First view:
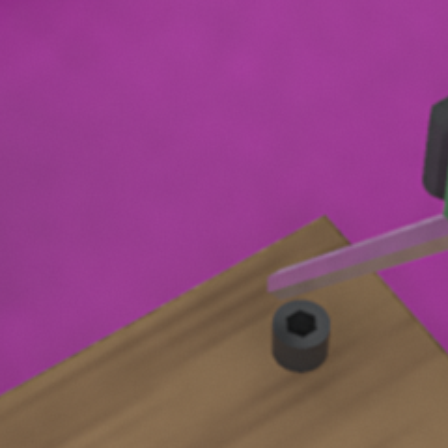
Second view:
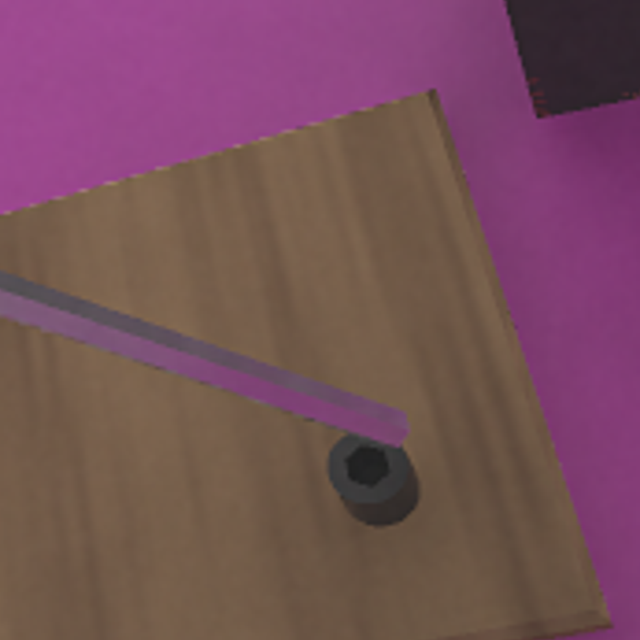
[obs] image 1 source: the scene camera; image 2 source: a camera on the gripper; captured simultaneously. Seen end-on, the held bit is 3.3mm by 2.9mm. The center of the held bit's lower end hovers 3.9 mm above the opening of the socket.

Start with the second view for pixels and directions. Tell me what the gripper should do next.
Swing the held bit's tail end 32° to the right and 10° toward the viewer, pivoting on its tip. Shift the held bit 3.3 mm to the left. Then guide it straight in.
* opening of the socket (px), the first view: [301, 323]
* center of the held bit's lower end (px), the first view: [280, 285]
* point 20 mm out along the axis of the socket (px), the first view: [307, 212]
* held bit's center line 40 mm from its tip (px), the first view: [416, 241]
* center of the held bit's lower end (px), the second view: [396, 429]
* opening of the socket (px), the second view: [367, 465]
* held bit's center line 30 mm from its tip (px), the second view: [94, 326]
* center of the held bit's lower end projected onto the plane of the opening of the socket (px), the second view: [406, 449]
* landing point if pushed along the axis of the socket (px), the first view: [279, 306]
